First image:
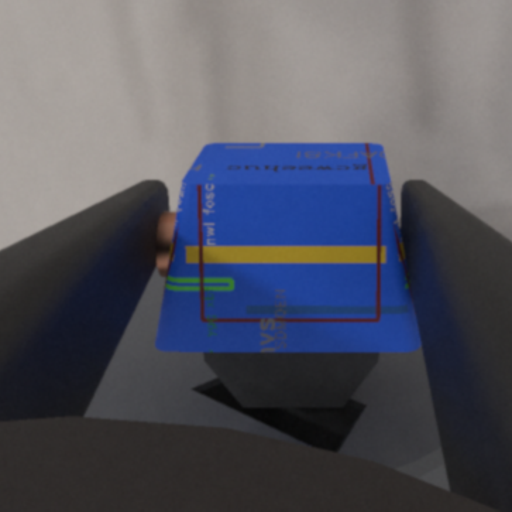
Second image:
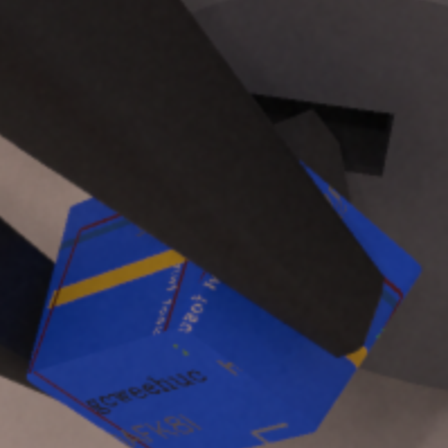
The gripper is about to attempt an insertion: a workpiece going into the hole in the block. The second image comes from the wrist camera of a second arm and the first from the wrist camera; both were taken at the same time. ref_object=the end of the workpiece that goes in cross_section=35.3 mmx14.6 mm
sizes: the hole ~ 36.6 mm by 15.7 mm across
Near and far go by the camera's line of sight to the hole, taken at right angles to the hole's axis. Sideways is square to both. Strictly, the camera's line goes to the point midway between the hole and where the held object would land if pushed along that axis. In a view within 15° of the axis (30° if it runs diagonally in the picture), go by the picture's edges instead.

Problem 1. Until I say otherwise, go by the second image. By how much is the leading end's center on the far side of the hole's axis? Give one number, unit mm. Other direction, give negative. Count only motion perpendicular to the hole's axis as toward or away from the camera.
2.5
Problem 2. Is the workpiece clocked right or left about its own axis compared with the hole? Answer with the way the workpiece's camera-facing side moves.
left
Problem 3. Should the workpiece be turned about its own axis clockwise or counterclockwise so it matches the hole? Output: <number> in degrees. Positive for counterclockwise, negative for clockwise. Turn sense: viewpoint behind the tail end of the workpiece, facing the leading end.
-35.7
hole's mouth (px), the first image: [284, 400]
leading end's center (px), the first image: [294, 395]
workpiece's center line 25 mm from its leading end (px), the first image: [292, 289]
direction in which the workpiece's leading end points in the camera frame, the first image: [0.00, 0.96, 0.29]
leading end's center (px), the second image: [288, 141]
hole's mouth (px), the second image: [290, 131]
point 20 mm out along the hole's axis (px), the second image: [249, 223]
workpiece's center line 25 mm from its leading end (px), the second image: [236, 256]
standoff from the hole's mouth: 0.2 mm
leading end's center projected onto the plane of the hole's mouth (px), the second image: [289, 140]
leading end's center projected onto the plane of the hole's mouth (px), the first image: [294, 396]
